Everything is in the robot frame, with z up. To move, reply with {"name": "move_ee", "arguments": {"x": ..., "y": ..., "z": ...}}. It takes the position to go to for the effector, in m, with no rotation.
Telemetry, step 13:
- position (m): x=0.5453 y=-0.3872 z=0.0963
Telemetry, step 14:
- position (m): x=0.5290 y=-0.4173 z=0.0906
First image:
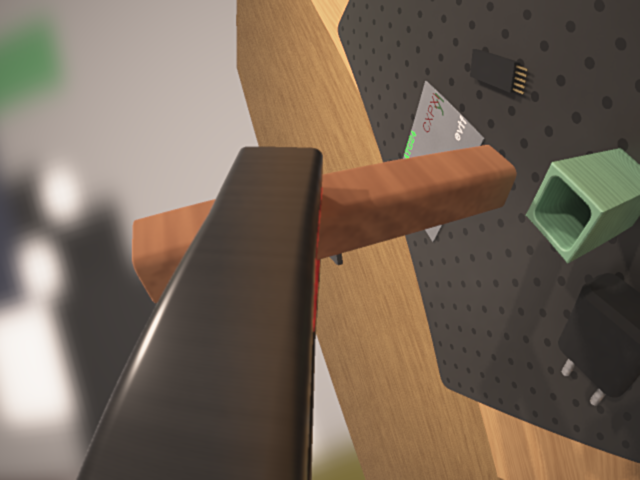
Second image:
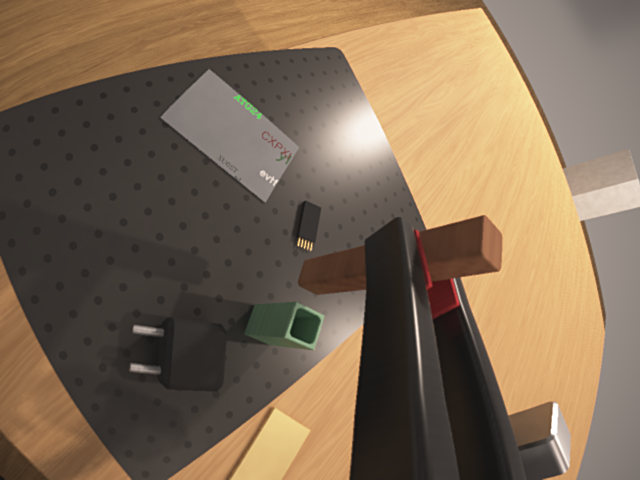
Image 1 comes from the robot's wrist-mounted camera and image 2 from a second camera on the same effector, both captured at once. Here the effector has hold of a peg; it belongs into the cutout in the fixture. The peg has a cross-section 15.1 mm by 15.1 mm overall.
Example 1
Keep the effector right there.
{"name": "move_ee", "arguments": {"x": 0.5290, "y": -0.4173, "z": 0.0906}}

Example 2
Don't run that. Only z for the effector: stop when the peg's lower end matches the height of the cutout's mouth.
{"name": "move_ee", "arguments": {"x": 0.5290, "y": -0.4173, "z": 0.0893}}
